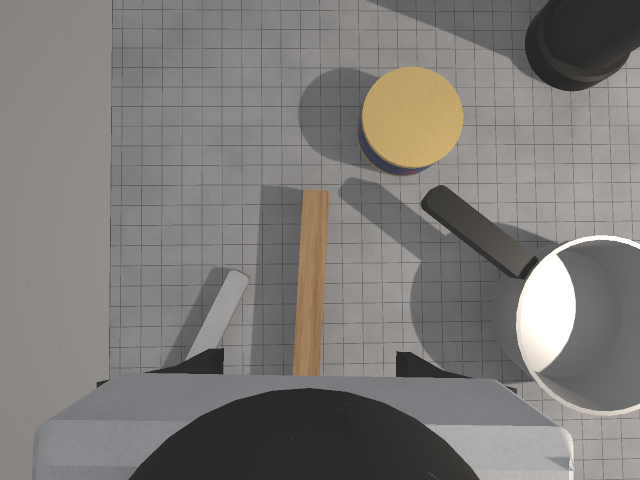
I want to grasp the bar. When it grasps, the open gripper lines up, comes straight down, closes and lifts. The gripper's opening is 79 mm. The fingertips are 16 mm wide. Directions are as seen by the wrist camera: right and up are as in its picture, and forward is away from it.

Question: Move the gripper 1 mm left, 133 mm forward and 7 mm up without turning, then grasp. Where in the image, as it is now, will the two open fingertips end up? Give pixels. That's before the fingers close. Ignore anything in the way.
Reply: (269, 296) and (358, 298)

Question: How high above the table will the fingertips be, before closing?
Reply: 12 mm

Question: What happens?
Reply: It's held firmly, and lifts cleanly.

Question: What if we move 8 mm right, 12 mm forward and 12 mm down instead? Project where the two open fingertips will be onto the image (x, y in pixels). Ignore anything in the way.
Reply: (247, 379) and (406, 382)

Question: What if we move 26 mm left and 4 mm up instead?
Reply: (167, 357) and (340, 360)

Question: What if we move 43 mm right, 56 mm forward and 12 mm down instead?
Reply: (318, 348) and (441, 351)

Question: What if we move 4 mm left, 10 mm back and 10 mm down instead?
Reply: (206, 398) and (391, 401)

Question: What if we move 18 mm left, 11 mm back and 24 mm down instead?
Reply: (172, 434) and (359, 436)

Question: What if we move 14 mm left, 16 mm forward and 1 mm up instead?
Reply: (205, 350) and (360, 353)

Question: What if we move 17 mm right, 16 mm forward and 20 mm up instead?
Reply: (267, 312) and (421, 315)

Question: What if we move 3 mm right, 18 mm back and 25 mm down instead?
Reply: (216, 447) and (413, 450)
